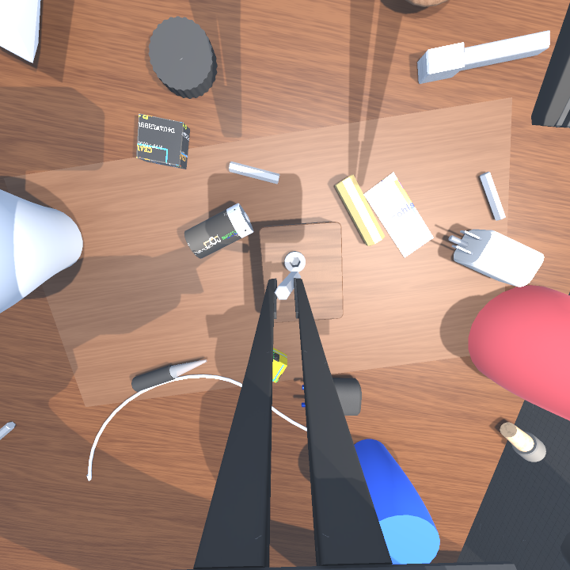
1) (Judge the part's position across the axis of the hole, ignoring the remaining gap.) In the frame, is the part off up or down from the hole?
down
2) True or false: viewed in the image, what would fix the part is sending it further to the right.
True
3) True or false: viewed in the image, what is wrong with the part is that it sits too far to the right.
False
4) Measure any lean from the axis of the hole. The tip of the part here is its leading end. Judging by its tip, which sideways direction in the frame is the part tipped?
Right
